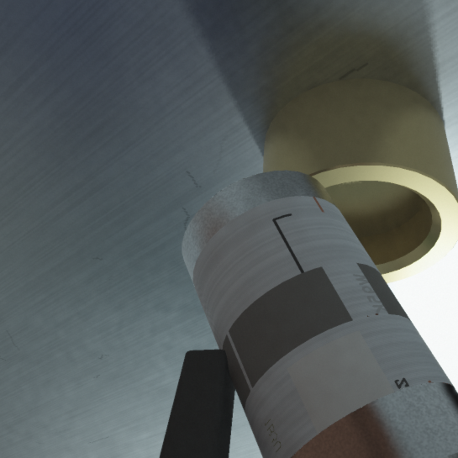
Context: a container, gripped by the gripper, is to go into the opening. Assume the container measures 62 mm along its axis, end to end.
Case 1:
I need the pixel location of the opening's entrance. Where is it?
[361, 233]
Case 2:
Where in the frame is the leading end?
[255, 223]
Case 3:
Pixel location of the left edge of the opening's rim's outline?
[290, 235]
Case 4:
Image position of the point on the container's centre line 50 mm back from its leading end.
[370, 444]
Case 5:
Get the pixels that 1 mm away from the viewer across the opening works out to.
2.5
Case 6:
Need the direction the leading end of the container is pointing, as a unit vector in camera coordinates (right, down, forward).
[-0.42, -0.69, 0.59]
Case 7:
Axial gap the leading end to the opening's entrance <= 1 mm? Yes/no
No
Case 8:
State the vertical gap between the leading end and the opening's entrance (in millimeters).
11.9 mm
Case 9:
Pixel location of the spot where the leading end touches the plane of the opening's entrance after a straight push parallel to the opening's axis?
[257, 180]
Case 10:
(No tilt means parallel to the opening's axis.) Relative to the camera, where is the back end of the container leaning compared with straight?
Toward the camera
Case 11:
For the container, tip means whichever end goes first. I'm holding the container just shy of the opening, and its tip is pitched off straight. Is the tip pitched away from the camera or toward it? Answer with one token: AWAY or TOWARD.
AWAY
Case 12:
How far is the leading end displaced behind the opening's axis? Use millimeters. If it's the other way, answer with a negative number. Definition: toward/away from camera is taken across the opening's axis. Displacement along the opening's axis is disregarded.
-19.9
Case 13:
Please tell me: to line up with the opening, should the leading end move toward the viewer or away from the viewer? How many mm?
Away, 19.9 mm
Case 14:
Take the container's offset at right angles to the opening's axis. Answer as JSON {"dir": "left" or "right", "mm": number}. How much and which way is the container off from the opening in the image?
{"dir": "left", "mm": 23.7}
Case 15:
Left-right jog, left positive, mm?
-23.7 mm
